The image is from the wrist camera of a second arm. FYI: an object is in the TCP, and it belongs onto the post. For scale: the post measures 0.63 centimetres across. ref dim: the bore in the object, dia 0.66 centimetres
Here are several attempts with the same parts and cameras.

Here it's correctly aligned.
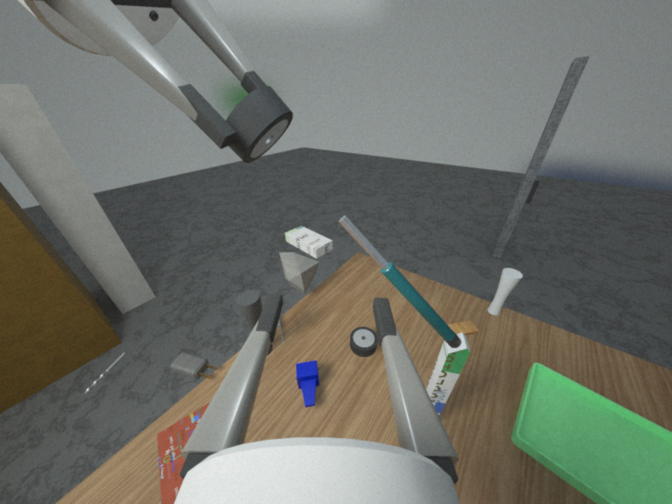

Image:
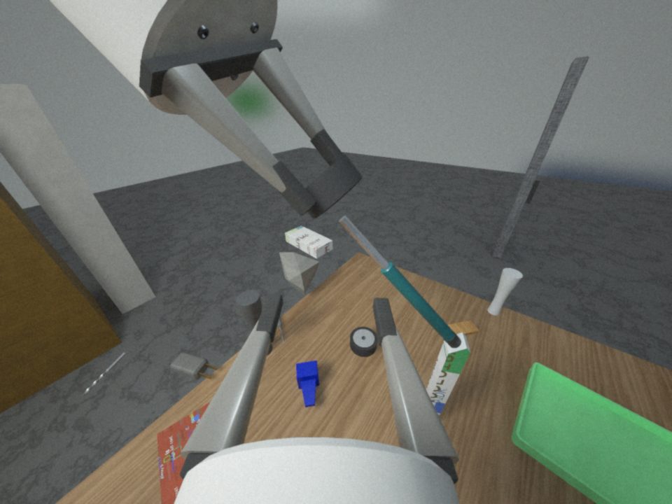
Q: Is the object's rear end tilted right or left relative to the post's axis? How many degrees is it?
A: 2° right

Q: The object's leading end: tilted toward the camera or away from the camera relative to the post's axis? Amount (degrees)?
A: 3° toward
